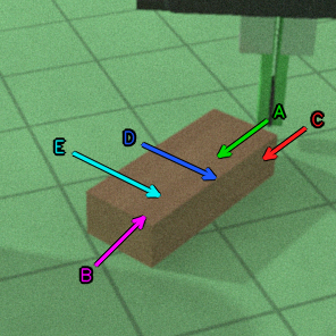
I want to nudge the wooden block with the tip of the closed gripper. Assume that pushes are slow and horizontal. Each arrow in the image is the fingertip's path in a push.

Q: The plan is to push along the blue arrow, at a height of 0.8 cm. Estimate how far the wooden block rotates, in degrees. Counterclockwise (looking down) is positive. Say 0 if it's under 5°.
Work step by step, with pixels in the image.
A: The push goes from (143, 144) to (214, 177).
In the image, it goes mostly right.
The center of mass is at (185, 182). Projected to the push's height, it's at (184, 188).
The push's line passes above the center of mass.
Pushing right, above the center of mass, turns it clockwise.
Answer: -31
